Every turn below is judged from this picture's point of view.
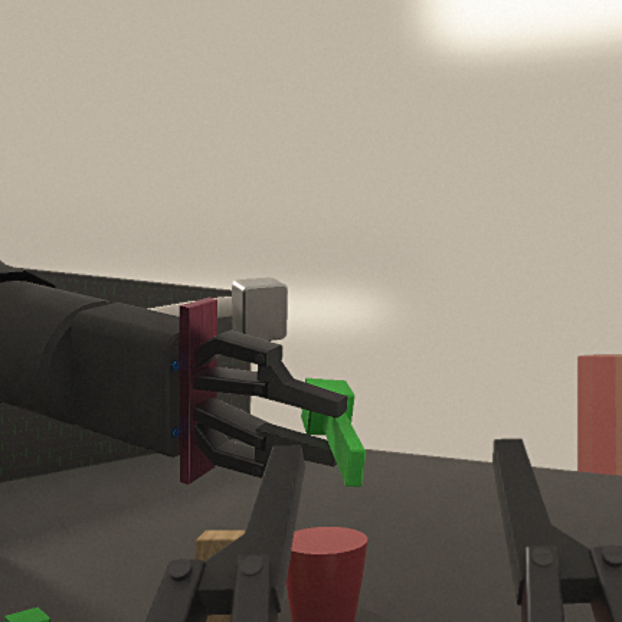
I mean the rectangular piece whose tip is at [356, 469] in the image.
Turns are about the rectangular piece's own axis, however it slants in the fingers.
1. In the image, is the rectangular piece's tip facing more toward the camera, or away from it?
toward

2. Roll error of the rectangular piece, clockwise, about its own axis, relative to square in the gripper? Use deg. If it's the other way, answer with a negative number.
4
